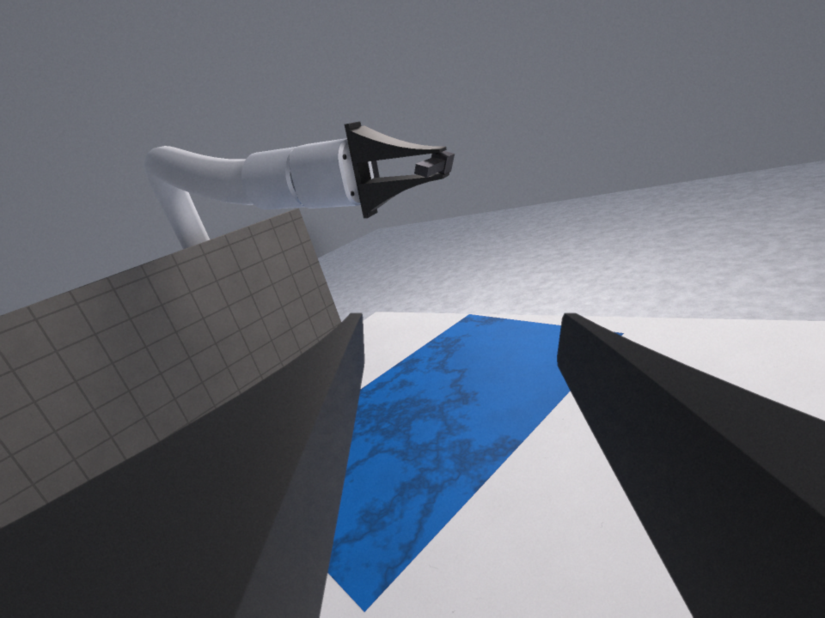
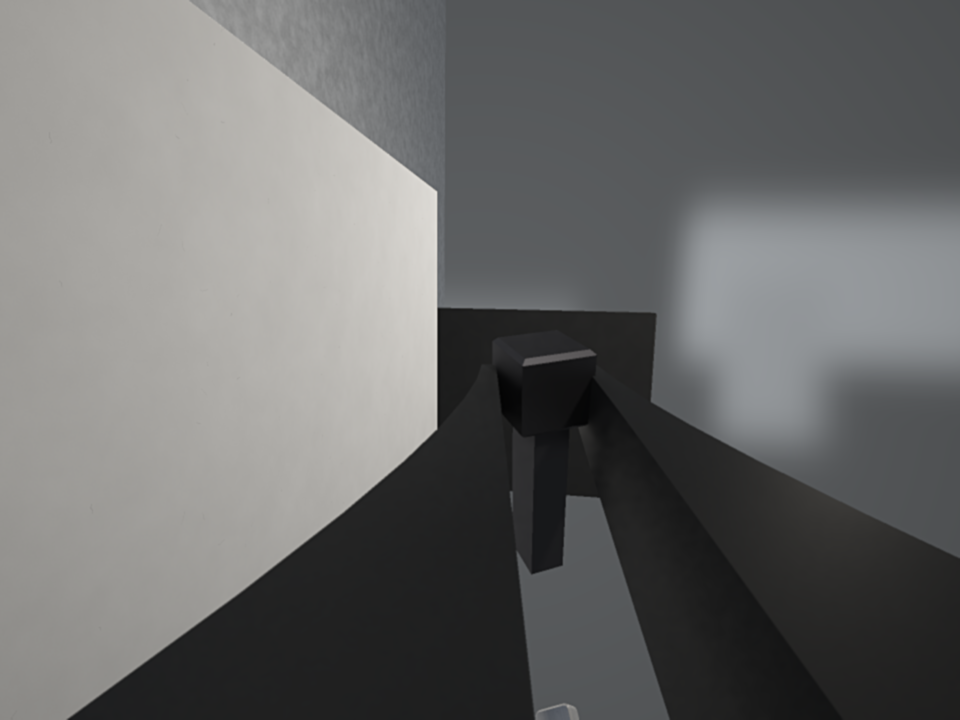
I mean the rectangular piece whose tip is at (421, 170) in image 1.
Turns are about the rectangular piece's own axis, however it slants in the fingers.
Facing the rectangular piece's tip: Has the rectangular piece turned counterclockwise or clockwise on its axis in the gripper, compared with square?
clockwise
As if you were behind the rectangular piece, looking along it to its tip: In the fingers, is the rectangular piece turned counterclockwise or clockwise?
counterclockwise
